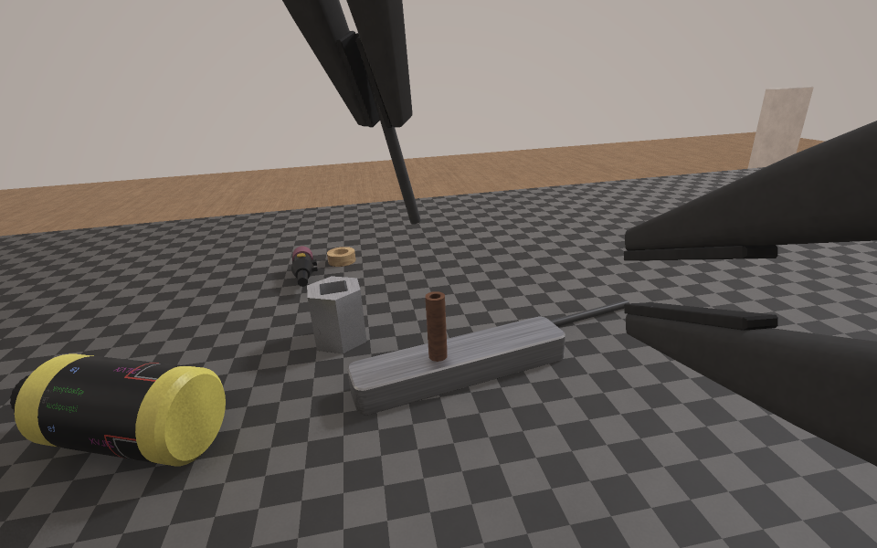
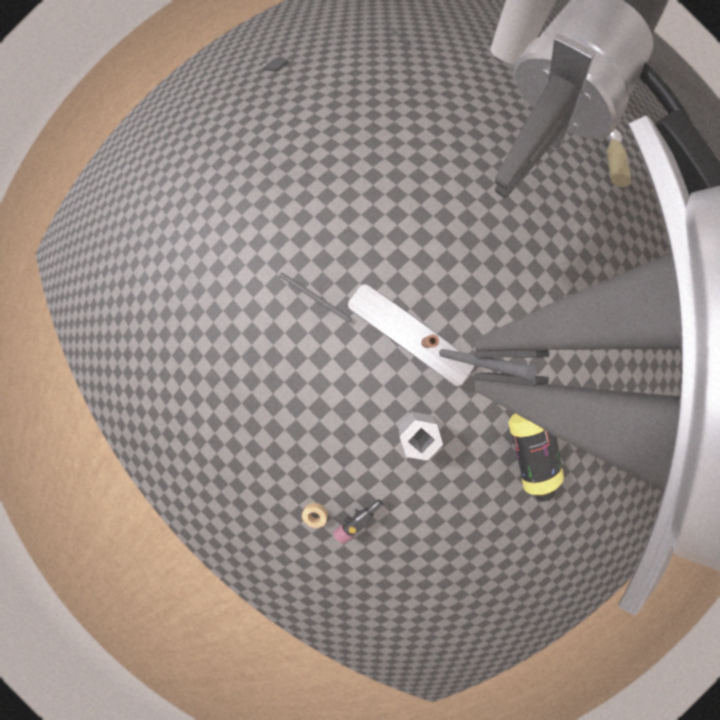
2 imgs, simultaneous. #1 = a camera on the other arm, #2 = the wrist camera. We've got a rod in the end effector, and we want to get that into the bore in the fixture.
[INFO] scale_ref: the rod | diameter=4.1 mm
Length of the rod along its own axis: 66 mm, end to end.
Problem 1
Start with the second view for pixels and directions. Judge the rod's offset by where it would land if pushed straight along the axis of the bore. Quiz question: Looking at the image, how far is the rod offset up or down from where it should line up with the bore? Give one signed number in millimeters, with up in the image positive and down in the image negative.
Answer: -7 mm
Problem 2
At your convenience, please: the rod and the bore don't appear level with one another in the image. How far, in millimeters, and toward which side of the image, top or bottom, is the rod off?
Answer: Toward the bottom, 7 mm
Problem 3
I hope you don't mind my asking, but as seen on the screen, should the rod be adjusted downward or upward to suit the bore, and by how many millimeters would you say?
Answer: Upward, 7 mm
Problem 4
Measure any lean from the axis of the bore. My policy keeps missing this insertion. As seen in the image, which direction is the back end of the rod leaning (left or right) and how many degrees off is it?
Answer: Right, 13 degrees
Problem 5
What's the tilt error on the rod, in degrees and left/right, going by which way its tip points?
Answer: 13° left
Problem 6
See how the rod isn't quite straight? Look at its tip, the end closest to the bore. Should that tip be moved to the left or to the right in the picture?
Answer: Right
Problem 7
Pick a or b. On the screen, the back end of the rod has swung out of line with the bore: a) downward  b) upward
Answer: a
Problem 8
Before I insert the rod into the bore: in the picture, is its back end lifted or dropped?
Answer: Dropped
